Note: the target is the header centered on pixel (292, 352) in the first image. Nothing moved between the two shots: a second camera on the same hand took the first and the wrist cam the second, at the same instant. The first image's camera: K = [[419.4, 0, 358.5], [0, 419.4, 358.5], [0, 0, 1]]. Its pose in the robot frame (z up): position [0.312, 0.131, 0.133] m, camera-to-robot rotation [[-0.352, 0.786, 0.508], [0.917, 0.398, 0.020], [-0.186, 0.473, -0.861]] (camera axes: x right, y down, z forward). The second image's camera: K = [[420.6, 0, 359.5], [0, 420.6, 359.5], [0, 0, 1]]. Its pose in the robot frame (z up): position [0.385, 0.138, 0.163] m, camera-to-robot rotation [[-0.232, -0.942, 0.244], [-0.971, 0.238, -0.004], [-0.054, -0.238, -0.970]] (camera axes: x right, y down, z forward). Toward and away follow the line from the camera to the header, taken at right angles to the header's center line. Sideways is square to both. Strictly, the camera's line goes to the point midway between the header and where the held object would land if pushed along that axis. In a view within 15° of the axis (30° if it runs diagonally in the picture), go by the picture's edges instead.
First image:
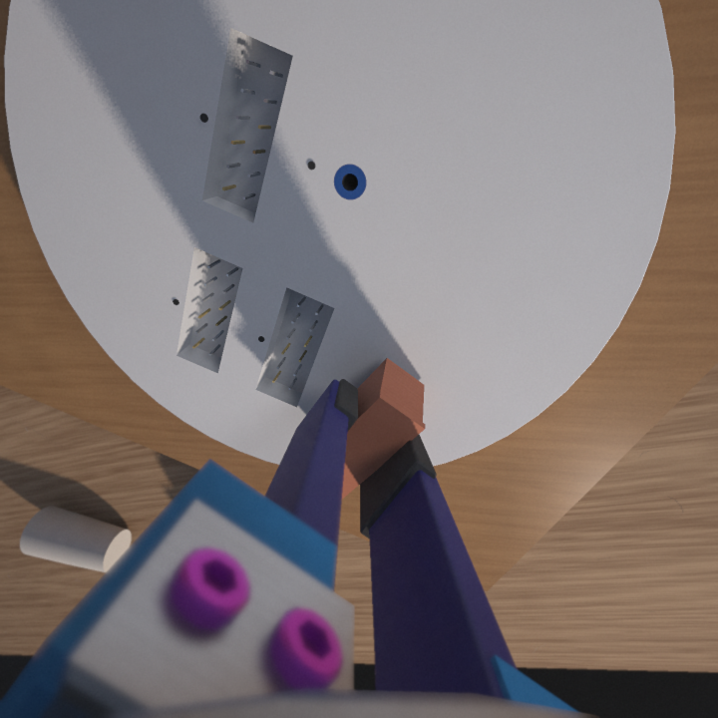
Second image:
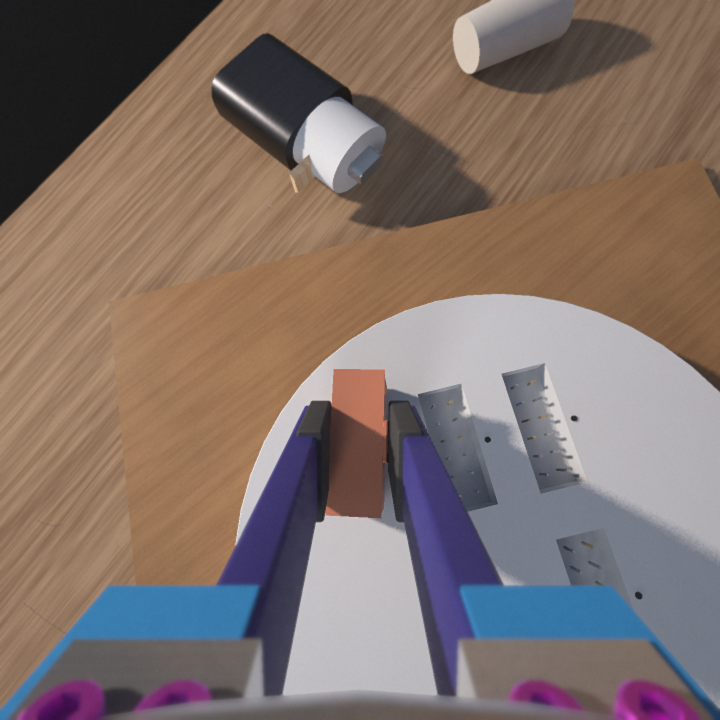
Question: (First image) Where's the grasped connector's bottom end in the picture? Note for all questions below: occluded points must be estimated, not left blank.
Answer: (367, 408)
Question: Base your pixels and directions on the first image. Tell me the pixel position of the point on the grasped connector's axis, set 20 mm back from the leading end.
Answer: (357, 451)
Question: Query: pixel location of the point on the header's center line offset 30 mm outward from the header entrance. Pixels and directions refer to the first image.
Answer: (253, 406)
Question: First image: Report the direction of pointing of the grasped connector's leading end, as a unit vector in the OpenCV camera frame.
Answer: [0.16, -0.51, 0.84]
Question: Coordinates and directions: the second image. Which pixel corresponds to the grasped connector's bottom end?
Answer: (363, 444)
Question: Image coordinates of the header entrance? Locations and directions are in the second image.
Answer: (456, 447)
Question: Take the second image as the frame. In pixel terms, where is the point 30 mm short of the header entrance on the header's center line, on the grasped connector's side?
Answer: (476, 443)
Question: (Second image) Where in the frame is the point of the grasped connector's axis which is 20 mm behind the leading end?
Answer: (356, 440)
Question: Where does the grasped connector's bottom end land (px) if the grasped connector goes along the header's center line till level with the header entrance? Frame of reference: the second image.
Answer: (363, 444)
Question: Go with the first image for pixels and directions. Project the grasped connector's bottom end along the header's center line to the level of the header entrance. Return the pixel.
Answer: (368, 407)
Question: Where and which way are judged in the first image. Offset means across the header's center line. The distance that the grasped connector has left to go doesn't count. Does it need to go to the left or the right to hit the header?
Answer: left
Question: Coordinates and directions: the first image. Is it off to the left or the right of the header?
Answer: right
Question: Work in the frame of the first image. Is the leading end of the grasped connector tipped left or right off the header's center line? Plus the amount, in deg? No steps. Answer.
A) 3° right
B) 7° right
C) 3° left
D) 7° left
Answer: C
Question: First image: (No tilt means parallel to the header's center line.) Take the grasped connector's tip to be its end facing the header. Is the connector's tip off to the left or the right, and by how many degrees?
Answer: The left, 3°
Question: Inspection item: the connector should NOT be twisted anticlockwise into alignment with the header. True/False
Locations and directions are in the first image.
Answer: False
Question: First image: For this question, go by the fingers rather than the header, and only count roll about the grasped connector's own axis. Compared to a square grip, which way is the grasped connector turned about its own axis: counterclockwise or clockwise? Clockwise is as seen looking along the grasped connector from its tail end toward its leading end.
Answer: Clockwise
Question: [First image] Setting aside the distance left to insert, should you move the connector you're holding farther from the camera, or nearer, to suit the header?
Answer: Nearer
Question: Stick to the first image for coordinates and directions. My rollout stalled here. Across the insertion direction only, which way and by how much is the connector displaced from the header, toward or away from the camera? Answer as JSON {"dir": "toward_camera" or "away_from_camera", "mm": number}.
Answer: {"dir": "away_from_camera", "mm": 6.8}
